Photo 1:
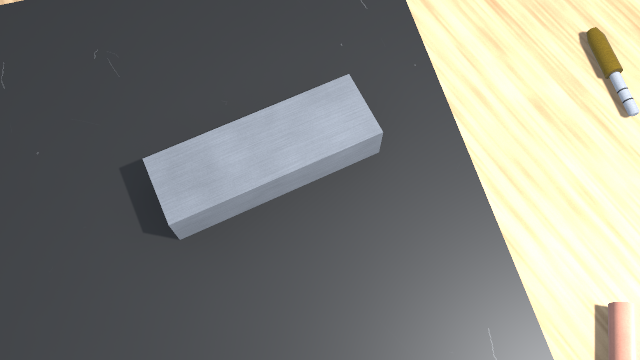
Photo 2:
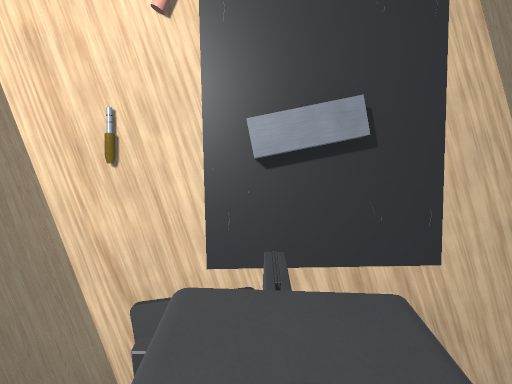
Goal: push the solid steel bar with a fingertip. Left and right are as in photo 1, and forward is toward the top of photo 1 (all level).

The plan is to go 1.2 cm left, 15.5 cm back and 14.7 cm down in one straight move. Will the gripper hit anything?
No
